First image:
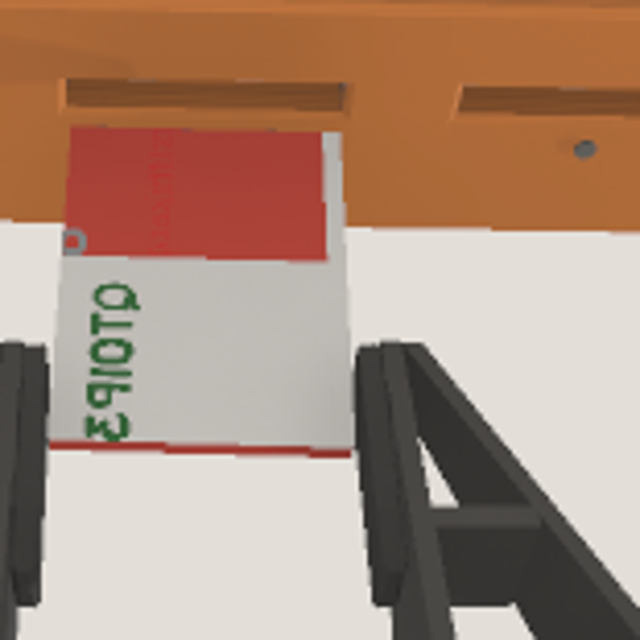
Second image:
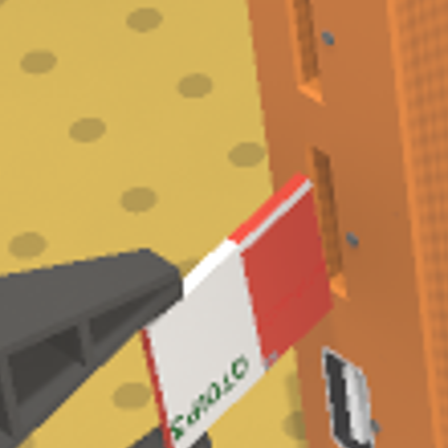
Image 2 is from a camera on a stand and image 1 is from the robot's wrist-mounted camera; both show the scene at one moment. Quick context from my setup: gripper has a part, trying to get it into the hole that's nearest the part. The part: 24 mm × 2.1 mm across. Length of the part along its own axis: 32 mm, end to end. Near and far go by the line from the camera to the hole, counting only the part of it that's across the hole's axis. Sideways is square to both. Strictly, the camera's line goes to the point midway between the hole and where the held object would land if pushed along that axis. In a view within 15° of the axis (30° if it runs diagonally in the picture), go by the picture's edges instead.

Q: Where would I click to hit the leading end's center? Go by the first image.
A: [205, 135]

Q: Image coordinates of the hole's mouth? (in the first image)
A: [205, 100]

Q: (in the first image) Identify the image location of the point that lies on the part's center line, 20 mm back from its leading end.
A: [202, 321]

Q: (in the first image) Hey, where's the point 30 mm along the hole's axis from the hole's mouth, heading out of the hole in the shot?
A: [215, 364]

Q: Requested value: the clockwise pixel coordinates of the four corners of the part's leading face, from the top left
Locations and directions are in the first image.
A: [71, 124], [340, 131], [337, 146], [72, 139]

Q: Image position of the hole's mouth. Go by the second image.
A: [325, 221]

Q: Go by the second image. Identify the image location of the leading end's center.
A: [316, 239]

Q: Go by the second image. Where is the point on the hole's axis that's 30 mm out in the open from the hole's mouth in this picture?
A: [161, 348]

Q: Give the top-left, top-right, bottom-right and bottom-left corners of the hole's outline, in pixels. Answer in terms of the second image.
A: [307, 146], [326, 158], [343, 294], [325, 283]

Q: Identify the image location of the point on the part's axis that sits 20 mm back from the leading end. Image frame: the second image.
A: [218, 333]

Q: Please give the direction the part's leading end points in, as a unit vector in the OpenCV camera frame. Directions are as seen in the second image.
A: [0.58, -0.58, 0.57]

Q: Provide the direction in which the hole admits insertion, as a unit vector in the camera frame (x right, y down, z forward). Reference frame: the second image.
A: [0.66, -0.52, 0.54]

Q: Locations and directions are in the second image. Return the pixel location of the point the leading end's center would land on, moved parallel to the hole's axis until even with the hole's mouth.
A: [333, 226]

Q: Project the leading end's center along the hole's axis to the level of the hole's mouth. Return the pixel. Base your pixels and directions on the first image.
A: [204, 111]

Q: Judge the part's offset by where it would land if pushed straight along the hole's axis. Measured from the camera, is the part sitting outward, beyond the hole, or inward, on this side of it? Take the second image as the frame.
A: Inward

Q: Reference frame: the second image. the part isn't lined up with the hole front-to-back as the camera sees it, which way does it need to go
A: back, away from the camera

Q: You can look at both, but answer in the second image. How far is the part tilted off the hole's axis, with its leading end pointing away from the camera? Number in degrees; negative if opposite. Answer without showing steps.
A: 2

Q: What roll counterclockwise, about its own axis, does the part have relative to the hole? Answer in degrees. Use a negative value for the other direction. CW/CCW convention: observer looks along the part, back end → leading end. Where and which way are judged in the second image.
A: 1

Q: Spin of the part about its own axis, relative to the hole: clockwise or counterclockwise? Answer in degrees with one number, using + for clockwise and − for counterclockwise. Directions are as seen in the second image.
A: -1

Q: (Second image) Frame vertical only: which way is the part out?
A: Toward the bottom

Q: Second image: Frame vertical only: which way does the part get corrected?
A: Toward the top

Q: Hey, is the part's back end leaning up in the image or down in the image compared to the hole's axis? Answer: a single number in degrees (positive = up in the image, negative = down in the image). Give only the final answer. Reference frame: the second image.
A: -5

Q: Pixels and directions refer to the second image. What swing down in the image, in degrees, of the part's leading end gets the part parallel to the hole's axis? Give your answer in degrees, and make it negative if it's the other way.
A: 5

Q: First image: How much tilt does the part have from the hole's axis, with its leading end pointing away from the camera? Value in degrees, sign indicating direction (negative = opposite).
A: -5

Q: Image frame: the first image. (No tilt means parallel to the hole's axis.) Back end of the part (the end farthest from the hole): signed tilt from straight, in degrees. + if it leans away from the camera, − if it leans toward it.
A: 5°
